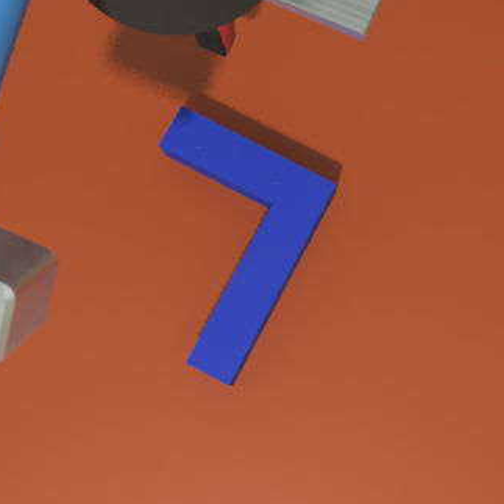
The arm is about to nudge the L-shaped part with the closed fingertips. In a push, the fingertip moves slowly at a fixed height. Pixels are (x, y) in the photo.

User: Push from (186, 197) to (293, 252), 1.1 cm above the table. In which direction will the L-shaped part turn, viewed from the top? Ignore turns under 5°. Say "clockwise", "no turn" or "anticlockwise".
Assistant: no turn
